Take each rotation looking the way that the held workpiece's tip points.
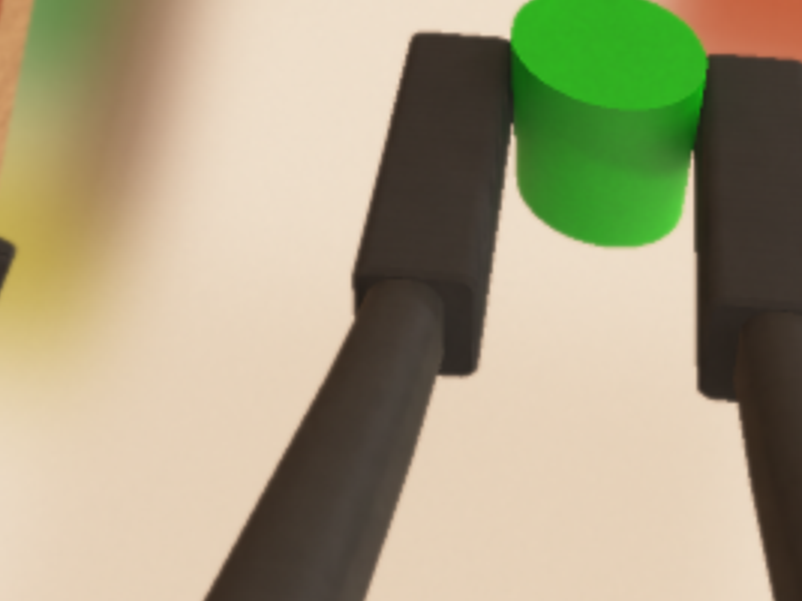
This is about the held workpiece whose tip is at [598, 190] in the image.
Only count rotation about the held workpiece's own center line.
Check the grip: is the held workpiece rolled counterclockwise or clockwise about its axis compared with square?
Clockwise
